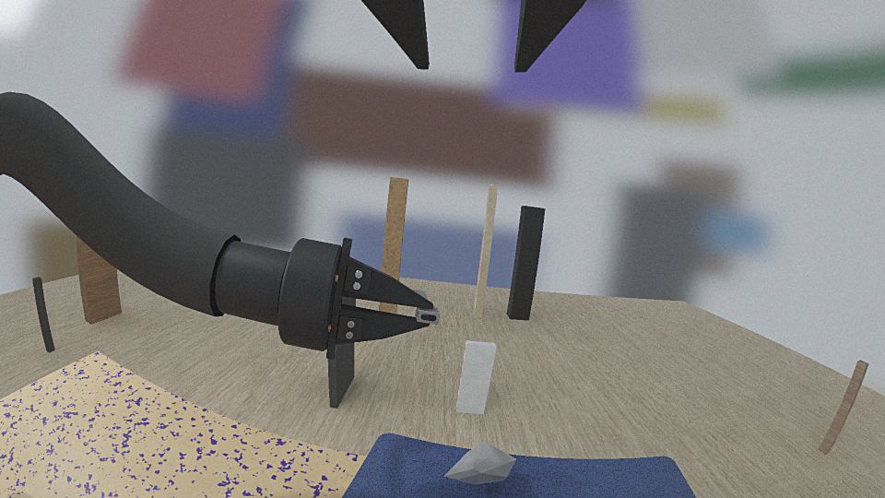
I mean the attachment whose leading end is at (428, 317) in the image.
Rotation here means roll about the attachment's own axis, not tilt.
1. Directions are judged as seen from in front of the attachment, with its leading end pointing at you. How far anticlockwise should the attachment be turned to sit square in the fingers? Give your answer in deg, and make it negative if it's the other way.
0

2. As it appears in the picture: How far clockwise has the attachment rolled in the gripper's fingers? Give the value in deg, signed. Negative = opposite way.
0
